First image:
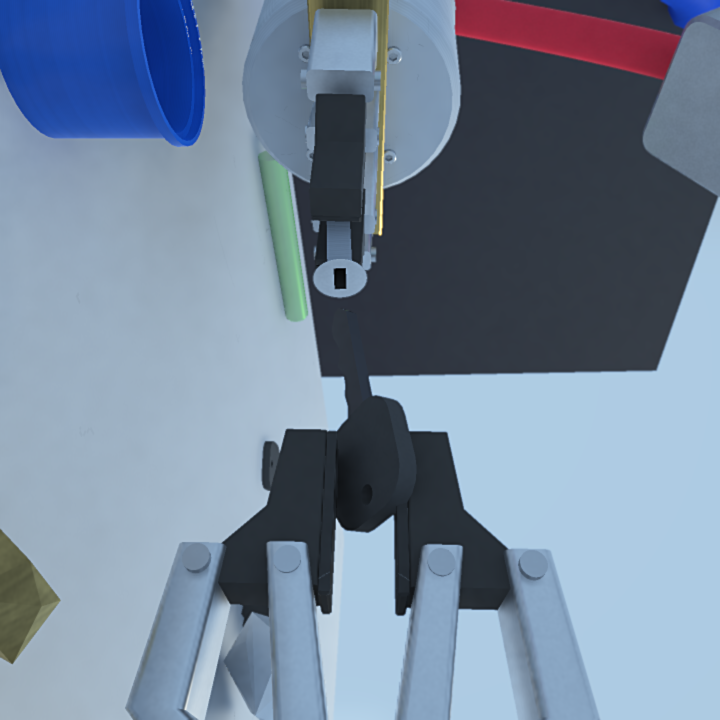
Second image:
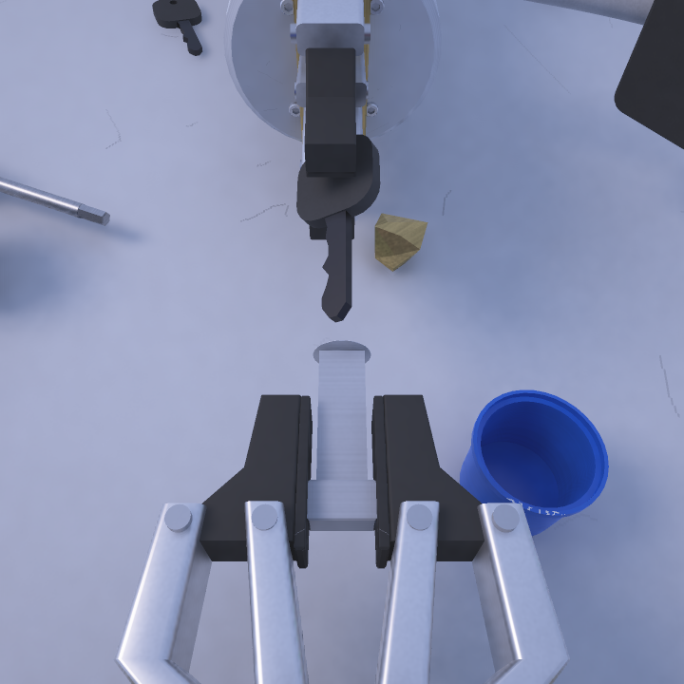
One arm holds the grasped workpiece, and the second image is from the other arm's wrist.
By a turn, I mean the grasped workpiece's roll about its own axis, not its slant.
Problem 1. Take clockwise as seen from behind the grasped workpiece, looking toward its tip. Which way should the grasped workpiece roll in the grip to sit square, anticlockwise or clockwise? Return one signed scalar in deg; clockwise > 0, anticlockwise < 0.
-31
